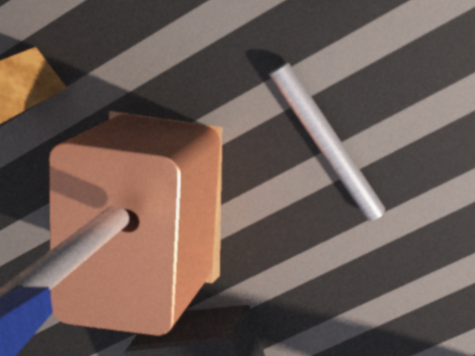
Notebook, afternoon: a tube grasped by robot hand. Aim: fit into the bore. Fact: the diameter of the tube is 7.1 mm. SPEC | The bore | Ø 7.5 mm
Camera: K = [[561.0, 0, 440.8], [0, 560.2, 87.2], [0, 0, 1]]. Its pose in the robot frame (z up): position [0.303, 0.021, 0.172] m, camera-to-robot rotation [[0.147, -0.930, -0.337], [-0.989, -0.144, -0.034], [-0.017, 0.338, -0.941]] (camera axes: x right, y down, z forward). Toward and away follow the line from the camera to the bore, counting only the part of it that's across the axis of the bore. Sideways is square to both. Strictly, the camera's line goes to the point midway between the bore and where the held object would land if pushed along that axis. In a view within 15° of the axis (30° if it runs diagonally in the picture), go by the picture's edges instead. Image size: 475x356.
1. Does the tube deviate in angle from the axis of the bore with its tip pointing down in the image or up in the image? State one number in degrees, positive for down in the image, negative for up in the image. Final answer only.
0

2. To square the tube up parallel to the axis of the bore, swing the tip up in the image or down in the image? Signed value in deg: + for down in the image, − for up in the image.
0

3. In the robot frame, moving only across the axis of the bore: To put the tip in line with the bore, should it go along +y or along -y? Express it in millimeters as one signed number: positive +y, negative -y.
-0.5

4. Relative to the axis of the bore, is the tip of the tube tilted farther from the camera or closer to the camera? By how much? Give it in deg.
0°

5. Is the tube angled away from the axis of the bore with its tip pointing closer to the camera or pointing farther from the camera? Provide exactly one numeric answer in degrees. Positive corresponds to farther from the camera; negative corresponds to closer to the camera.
0

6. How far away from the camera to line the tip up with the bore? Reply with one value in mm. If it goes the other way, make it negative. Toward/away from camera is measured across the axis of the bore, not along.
+2.3

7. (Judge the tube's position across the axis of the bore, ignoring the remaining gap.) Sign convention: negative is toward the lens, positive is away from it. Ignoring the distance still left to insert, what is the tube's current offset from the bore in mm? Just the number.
-2.3

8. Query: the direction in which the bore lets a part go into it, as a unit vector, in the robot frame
[-0.12, 0.00, -0.99]

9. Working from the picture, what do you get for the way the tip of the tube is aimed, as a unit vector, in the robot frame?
[-0.12, 0.00, -0.99]

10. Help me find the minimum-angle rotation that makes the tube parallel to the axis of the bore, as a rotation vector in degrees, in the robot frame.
[0, 0, 0]

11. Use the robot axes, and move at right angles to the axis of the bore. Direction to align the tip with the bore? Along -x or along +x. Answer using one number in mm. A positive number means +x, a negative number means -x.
-3.5

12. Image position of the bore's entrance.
(126, 220)

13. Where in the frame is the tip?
(115, 217)

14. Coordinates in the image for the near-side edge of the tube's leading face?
(124, 209)

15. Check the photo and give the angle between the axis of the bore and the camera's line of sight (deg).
38°

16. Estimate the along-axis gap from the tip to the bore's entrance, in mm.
4.9 mm

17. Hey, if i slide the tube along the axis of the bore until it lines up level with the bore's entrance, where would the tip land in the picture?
(125, 209)
